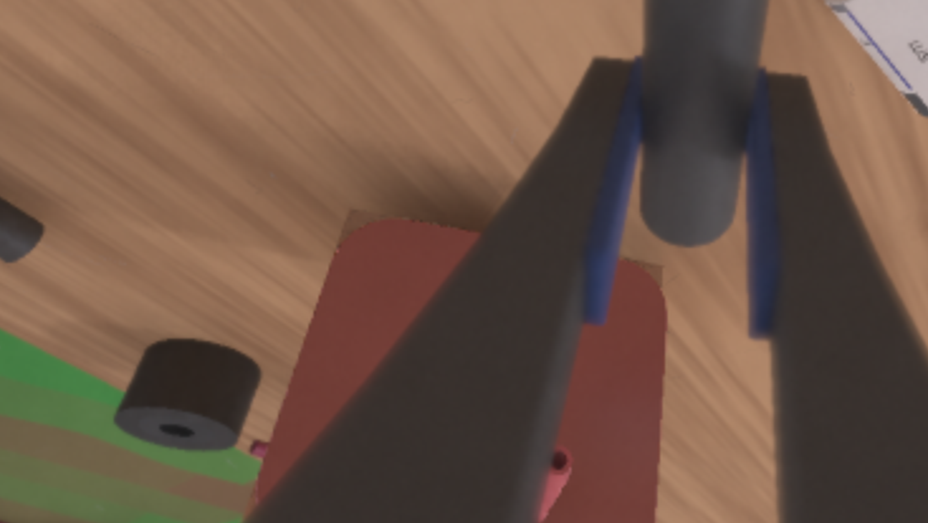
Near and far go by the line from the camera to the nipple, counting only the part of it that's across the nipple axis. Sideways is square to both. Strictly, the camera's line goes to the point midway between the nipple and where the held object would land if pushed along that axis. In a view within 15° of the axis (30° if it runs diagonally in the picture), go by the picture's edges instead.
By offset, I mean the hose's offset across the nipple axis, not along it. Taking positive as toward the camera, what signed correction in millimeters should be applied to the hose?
+7 mm
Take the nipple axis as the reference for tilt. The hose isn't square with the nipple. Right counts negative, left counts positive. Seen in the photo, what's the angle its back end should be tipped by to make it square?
-13°
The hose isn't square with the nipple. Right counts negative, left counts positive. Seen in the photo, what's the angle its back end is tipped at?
13°
